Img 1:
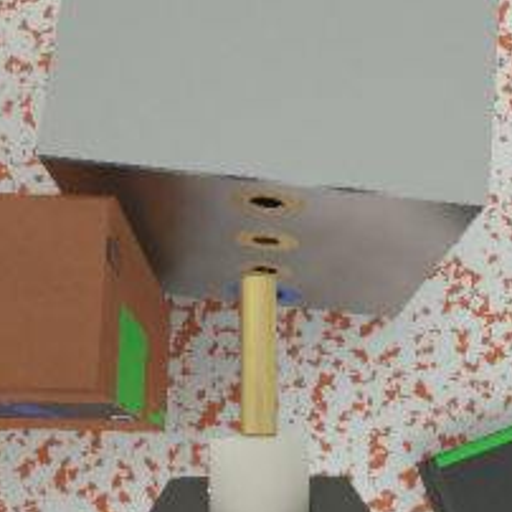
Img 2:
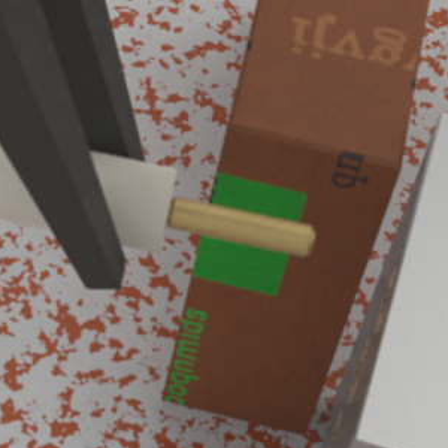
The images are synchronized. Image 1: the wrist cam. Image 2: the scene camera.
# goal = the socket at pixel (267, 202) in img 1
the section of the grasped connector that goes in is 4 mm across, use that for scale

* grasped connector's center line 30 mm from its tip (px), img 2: [72, 191]
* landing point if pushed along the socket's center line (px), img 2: [398, 268]
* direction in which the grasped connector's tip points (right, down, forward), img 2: [0.98, 0.21, -0.06]
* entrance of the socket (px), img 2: [386, 300]
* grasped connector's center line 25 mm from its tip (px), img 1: [259, 507]

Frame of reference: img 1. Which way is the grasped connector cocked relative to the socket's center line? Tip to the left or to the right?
left

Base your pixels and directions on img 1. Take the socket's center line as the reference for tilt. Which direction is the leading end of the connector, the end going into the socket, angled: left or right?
left
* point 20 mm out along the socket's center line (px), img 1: [249, 366]
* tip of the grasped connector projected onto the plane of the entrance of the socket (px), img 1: [268, 182]
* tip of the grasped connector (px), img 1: [258, 274]

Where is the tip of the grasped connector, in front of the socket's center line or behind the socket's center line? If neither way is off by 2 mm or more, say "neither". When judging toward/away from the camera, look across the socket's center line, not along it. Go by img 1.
in front

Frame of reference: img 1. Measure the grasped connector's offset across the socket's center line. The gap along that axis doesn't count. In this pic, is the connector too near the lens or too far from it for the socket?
Too near
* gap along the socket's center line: 11 mm
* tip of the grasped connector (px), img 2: [312, 242]

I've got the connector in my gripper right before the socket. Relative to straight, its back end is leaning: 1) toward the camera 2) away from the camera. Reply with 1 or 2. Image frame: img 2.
1
